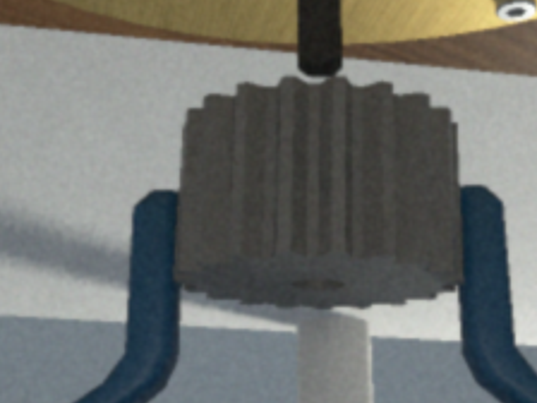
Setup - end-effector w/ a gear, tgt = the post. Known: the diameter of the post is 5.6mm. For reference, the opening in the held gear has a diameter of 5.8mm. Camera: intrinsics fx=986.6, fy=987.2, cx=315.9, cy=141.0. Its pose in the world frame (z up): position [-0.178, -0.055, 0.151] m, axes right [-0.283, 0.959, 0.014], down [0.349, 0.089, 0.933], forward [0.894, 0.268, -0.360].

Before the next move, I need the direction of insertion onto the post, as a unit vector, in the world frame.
[0.00, 0.00, -1.00]
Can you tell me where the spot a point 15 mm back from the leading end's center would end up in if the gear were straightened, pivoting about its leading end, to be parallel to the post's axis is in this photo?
[322, 256]
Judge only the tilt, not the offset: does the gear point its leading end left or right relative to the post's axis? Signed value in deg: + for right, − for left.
1
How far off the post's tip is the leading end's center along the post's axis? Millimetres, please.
9 mm
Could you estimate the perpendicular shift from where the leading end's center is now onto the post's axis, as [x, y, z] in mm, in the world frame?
[3.1, 1.1, 0.0]
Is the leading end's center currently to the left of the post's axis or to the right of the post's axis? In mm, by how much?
0 mm
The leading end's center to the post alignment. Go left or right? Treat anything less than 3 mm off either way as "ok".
ok
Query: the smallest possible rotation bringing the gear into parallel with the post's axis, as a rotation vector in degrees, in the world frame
[-1, -2, 0]
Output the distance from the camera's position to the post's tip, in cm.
12.0 cm
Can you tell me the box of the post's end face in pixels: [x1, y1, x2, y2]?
[302, 62, 338, 78]
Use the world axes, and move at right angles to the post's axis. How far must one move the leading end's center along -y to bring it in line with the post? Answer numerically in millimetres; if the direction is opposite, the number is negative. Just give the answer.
-1
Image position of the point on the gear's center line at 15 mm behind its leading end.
[318, 257]
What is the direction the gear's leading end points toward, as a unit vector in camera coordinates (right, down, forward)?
[0.01, -0.94, 0.34]
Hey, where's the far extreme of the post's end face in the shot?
[320, 78]
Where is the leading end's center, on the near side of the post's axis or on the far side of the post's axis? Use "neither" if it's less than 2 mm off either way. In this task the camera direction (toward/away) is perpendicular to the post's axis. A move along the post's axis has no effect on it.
near side
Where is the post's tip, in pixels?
[320, 70]
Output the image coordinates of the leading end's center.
[320, 129]
